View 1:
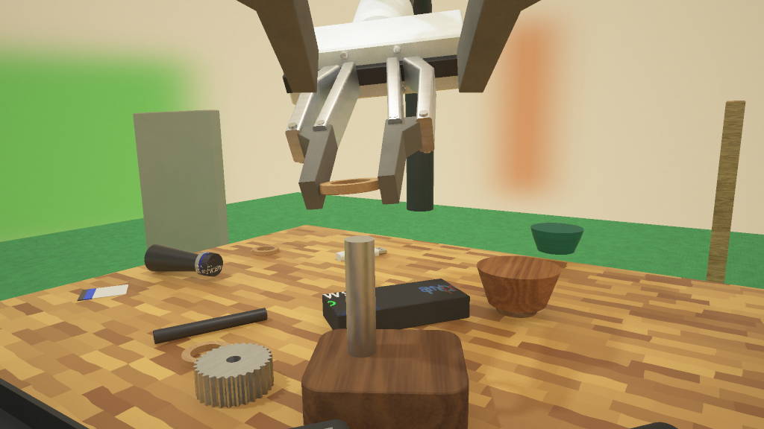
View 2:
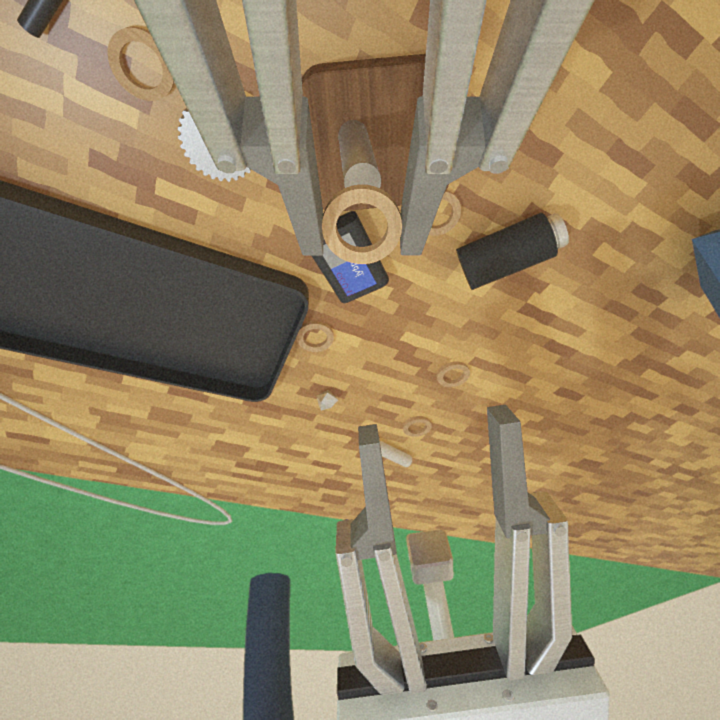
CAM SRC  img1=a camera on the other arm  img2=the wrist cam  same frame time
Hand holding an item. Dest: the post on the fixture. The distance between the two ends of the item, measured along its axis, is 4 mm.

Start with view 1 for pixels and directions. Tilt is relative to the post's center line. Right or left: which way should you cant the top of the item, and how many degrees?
Right, 4 degrees

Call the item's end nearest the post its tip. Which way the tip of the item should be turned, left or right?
It should be turned to the left.

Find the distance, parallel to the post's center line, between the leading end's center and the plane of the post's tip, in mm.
24.0 mm

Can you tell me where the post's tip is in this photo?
(359, 239)

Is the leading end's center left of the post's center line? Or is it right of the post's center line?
left

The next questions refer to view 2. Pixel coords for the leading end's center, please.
(361, 223)

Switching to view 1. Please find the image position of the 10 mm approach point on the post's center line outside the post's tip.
(358, 218)

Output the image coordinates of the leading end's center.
(351, 190)

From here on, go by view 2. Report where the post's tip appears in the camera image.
(362, 182)

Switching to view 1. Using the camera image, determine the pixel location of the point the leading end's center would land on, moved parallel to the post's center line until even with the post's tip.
(352, 241)

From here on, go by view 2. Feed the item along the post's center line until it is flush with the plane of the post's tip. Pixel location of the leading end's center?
(357, 195)

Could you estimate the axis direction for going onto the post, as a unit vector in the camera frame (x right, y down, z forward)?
[-0.08, -0.70, 0.71]

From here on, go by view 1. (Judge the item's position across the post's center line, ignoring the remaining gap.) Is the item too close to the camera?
Yes.

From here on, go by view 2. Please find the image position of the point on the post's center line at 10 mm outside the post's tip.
(364, 192)

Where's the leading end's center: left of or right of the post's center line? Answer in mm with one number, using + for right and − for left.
-3.2

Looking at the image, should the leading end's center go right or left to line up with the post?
right
